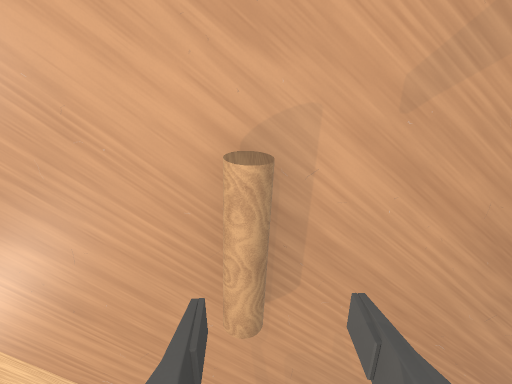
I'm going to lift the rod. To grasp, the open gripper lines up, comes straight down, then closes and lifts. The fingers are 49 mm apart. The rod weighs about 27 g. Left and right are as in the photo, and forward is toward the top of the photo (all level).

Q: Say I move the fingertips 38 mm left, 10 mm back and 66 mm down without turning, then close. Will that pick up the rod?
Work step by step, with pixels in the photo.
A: Open fingertips: (152, 239) and (240, 236)
Their height above the table: 1 mm
Way in: a finger hits the rod at (246, 249).
Answer: No.
